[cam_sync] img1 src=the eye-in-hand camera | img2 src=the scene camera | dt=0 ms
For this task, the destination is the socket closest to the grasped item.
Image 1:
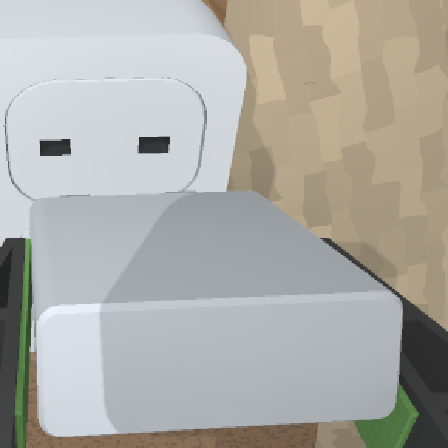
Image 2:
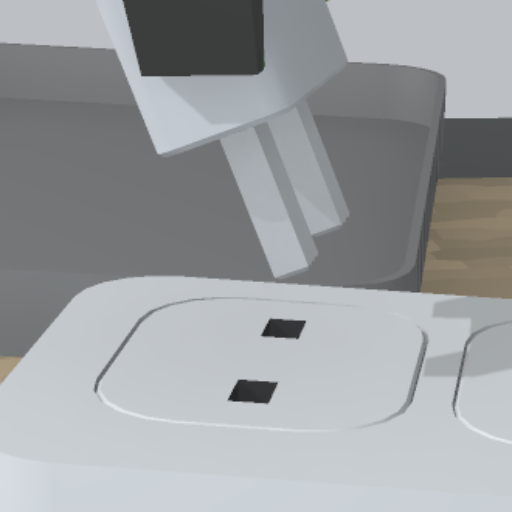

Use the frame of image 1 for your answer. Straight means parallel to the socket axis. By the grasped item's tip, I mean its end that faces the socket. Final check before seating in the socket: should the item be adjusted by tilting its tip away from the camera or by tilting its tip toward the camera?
It should be adjusted by tilting its tip 23° toward the camera.
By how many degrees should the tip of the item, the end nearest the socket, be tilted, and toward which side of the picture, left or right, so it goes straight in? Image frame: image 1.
8° to the right
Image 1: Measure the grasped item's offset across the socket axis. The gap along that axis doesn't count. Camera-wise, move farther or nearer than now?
Nearer
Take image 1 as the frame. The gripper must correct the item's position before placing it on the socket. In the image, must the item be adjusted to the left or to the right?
To the left
